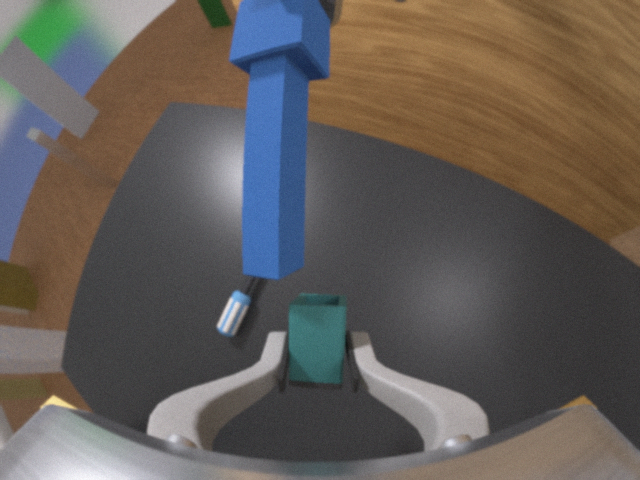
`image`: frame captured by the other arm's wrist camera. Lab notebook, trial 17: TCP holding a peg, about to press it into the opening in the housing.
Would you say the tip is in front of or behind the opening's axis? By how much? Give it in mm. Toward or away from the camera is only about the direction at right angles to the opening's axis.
4.8 mm in front
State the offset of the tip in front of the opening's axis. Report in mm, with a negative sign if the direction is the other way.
4.8
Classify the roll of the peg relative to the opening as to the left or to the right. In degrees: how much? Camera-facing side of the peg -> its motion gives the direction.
14° left
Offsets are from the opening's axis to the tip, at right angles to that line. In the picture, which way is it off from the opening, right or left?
left
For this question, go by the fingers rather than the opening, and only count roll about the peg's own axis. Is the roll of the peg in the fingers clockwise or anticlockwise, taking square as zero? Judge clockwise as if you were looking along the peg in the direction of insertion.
clockwise
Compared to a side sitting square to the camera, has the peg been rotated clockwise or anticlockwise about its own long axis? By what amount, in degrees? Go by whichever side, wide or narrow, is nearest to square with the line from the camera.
30° clockwise
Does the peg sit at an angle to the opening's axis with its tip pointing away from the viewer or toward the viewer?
away
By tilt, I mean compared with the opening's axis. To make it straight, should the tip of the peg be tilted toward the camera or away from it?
The tip should be tilted 10° toward the camera.
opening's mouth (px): (320, 299)
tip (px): (275, 271)
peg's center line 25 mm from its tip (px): (275, 190)
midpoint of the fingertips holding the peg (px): (278, 33)
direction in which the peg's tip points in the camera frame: [-0.02, 0.99, 0.14]
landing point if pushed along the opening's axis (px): (274, 301)
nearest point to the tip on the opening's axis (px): (321, 271)
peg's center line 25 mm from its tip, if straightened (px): (278, 192)
